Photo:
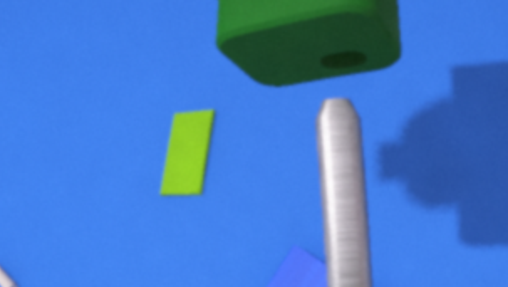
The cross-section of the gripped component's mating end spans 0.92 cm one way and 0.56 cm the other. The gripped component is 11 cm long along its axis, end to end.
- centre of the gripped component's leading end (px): (336, 100)
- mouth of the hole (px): (343, 60)
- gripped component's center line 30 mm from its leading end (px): (347, 249)
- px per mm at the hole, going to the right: 4.7
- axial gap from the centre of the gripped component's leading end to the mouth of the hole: 12 mm
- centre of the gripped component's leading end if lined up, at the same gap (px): (344, 109)
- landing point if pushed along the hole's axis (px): (335, 50)

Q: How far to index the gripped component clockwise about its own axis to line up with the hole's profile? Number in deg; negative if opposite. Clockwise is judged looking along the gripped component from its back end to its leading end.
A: -19

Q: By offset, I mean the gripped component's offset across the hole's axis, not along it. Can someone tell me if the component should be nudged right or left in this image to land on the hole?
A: It should be nudged right.

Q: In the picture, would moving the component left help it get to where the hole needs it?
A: No

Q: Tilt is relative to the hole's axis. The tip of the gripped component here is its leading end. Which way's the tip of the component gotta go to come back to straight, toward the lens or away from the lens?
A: Away

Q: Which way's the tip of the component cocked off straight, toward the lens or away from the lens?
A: Toward

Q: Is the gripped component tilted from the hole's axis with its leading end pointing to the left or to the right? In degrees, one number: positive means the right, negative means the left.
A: -4

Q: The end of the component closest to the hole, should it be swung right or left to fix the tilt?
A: It should be swung right.

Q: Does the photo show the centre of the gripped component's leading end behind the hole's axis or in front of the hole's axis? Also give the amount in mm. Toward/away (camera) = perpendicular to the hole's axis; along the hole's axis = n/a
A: in front, 4 mm

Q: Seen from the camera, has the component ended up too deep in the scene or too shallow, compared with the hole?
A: Too shallow
